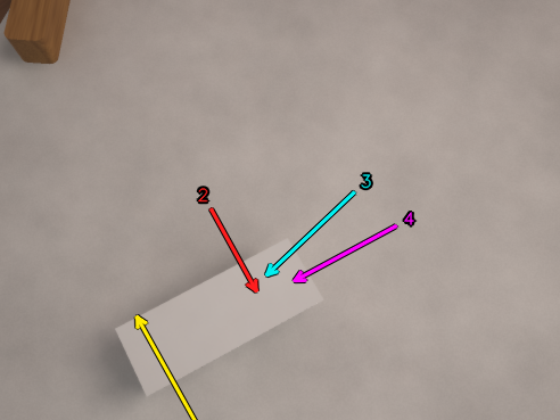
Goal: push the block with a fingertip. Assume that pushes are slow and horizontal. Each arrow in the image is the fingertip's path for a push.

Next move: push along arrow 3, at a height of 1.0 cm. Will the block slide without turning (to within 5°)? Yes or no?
Yes
